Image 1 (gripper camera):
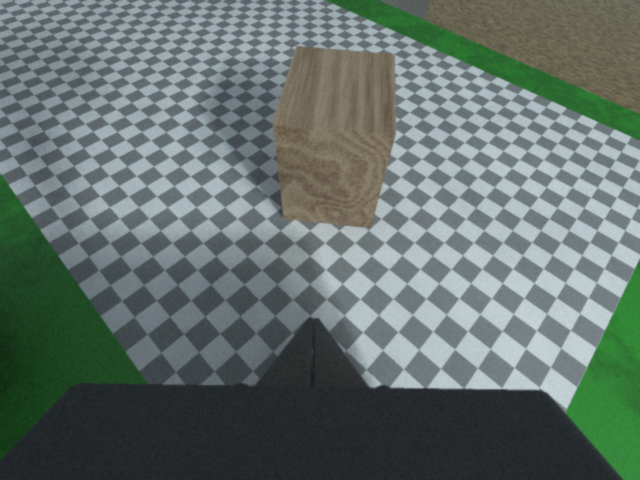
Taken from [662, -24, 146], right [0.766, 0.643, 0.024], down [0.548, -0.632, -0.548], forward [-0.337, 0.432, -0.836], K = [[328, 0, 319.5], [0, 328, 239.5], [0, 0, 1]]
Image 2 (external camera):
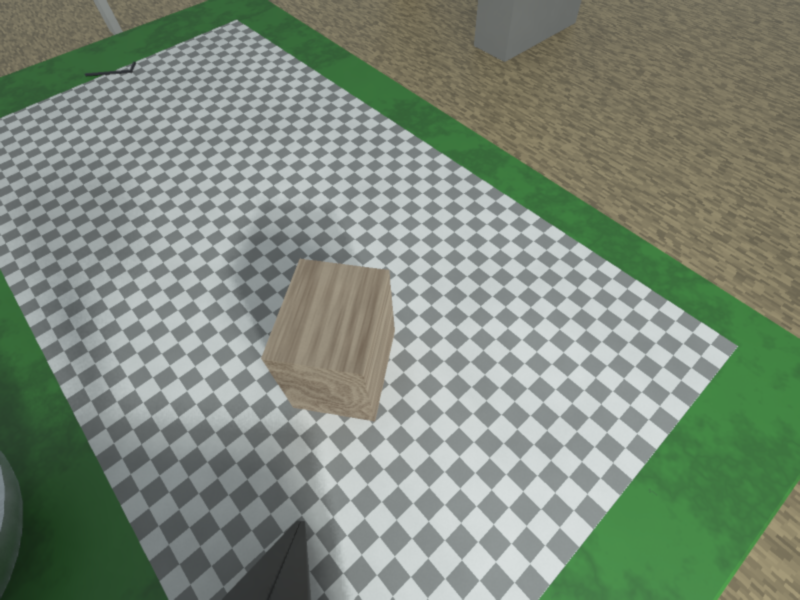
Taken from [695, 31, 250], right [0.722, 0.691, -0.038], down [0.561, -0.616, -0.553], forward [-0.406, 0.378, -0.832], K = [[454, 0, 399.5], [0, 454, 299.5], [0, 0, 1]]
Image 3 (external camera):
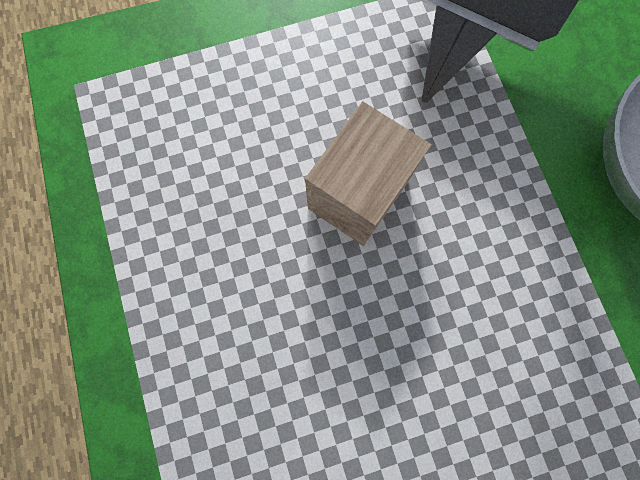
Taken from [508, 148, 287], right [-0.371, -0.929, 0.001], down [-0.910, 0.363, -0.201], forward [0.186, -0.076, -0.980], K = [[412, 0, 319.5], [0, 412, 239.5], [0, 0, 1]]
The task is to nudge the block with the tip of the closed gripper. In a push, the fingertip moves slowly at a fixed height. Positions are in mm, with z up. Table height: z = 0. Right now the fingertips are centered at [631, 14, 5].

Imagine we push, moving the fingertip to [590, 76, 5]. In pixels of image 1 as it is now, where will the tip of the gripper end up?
[330, 196]

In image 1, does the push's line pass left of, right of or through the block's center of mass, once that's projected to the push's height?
Through it

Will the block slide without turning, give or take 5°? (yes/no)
yes
